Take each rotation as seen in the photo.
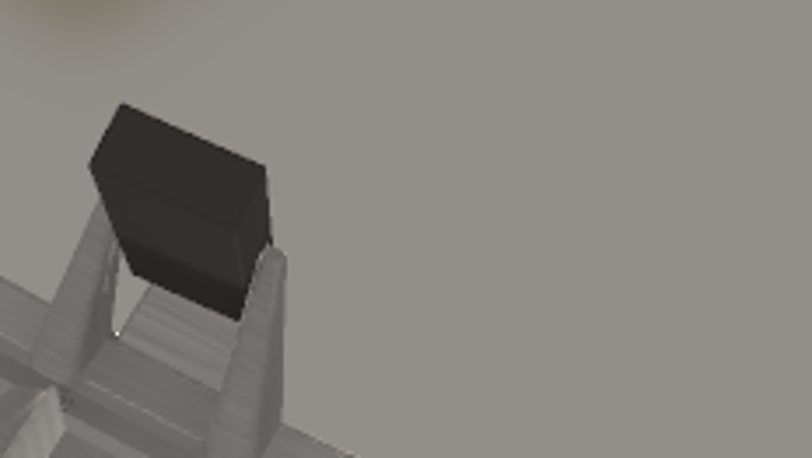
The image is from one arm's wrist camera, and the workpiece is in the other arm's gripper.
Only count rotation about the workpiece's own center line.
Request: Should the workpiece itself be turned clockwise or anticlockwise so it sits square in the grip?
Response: clockwise
